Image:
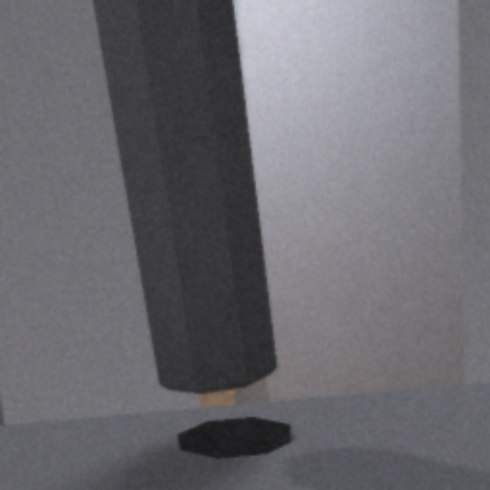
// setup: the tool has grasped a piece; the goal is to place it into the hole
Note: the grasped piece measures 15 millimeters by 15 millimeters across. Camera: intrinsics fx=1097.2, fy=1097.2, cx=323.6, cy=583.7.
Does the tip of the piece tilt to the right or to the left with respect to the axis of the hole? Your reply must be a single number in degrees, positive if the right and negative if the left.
3.7

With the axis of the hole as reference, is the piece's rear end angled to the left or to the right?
left

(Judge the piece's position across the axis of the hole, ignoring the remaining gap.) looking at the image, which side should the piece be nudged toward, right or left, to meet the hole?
right

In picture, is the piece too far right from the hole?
No

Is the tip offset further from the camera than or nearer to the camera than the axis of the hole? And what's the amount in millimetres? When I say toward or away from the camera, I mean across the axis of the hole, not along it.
nearer, 0.2 mm

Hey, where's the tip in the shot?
(217, 376)

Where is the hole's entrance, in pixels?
(236, 436)

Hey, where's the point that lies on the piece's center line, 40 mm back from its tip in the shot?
(166, 29)

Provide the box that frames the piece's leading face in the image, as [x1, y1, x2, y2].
[165, 360, 269, 393]

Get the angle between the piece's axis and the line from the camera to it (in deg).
73.6 degrees

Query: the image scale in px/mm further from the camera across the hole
2.5

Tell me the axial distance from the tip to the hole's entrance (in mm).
8.4 mm

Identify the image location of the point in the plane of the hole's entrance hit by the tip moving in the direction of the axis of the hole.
(222, 438)
